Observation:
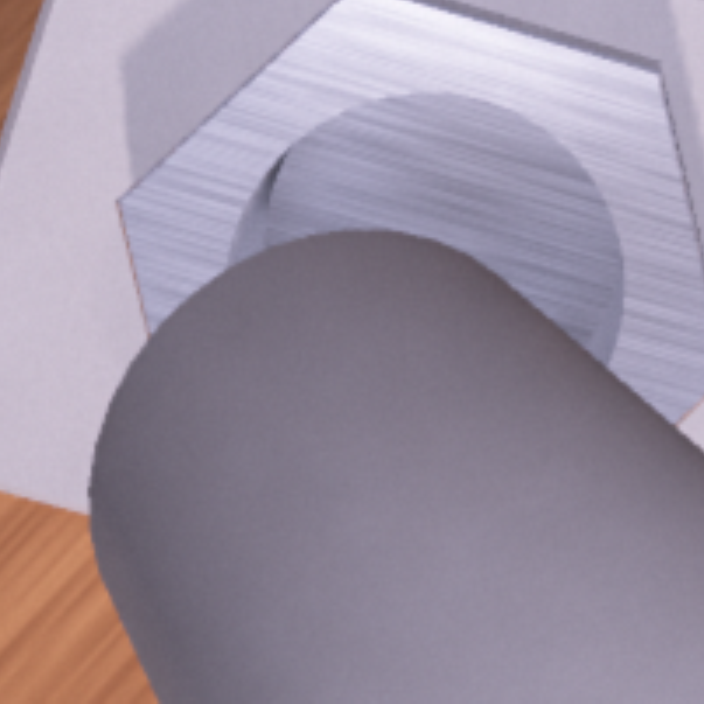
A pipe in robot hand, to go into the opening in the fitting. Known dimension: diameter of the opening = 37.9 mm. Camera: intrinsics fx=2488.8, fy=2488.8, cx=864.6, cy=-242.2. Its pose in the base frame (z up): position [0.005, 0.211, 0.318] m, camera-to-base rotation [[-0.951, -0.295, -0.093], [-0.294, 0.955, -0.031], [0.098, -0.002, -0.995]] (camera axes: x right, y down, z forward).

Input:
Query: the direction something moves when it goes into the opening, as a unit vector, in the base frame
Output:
[0.00, 0.00, -1.00]

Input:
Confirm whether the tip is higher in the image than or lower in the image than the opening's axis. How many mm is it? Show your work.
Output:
Tip at (338, 467), opening at (426, 290)
Gap along the axis ≈ 49.6 mm
Pushed straight in, it lands at (397, 320)
Its miss has a component of 29.9 px toward the bottom of the picture
Scale that way ≈ 10.48 px/mm
Offset = 29.9 / 10.48 = 2.9 mm
Answer: 2.9 mm lower

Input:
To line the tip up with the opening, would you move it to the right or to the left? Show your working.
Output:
Tip at (338, 467), opening at (426, 290)
Gap along the axis ≈ 49.6 mm
Pushed straight in, it lands at (397, 320)
Its miss has a component of 29.1 px to the left
Scale that way ≈ 10.61 px/mm
Offset = 29.1 / 10.61 = 2.7 mm
Answer: right

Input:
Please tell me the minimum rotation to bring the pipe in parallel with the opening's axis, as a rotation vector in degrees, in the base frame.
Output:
[-1, 22, 0]

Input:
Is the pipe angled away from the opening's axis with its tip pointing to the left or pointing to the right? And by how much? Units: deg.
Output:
21° left

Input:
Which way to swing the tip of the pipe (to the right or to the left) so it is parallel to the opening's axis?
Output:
right

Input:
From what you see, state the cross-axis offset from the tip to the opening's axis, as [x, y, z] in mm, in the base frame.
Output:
[-1.8, -3.5, 0.0]

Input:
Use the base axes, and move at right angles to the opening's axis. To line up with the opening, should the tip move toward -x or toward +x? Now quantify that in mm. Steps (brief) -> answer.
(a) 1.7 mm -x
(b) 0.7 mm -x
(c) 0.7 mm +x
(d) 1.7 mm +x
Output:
Move to the right ≈ 2.7 mm, along [-0.96, -0.30, 0.00]
Move toward the bottom of the picture ≈ -2.9 mm, along [-0.30, 0.96, 0.00]
x: 2.7 × -0.96 + -2.9 × -0.3 = -1.7 mm
Answer: a

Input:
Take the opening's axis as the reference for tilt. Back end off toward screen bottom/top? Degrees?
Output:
Toward screen bottom, 5°

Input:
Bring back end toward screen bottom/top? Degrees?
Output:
Toward screen top, 5°

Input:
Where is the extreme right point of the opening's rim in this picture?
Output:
(624, 286)

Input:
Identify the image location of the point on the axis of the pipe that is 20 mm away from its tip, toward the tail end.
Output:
(414, 567)

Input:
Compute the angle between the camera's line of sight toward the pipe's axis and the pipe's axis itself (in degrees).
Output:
25

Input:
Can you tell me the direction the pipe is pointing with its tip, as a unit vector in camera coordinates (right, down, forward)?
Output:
[-0.45, -0.09, 0.89]

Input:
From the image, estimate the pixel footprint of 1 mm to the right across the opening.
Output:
10.6

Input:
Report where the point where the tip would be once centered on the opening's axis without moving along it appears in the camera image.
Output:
(375, 428)

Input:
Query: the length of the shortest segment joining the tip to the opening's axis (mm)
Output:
4.0
